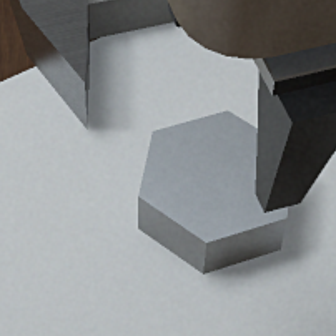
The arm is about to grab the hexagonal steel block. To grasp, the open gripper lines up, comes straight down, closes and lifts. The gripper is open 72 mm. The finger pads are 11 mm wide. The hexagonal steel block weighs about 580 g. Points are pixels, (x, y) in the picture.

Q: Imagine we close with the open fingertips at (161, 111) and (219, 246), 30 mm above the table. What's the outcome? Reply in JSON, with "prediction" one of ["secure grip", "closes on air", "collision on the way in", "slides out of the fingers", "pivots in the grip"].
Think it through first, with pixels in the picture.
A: Way in: clear.
Between the pads: nothing. They close 7 mm short of it.
Answer: {"prediction": "closes on air"}
